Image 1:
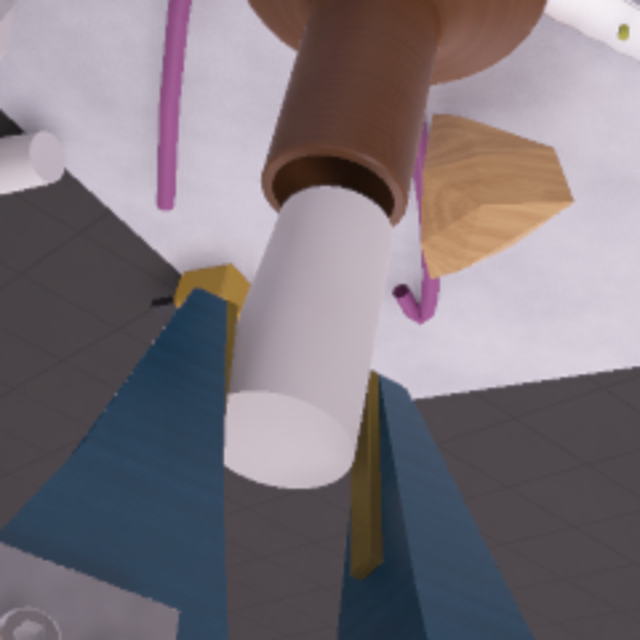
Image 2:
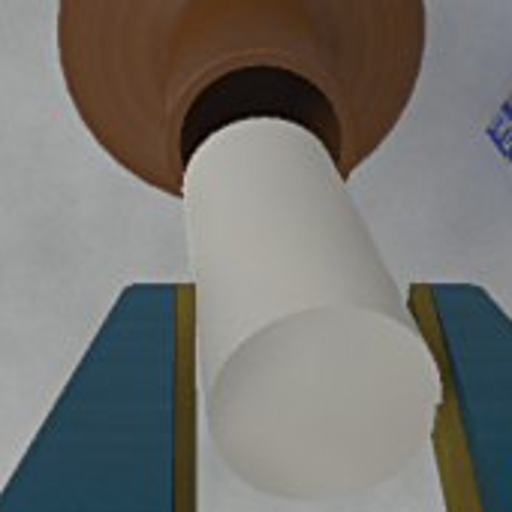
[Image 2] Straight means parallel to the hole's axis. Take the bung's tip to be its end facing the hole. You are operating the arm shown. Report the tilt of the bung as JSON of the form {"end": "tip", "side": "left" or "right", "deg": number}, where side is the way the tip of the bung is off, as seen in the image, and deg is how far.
{"end": "tip", "side": "left", "deg": 4}
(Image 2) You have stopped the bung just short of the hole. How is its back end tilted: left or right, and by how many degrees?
Right, 4°
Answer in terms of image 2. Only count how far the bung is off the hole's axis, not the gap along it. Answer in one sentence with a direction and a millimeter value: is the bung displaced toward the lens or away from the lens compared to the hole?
It is displaced 3 mm away from the lens.
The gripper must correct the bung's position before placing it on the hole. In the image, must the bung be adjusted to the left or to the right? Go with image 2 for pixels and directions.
To the right
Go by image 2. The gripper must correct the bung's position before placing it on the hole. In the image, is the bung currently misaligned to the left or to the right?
To the left
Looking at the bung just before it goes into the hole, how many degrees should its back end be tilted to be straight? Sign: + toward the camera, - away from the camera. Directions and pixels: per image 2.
+8°
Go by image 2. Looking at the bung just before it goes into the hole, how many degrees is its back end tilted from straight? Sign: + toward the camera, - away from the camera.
-8°
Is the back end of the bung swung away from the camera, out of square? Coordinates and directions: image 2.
Yes
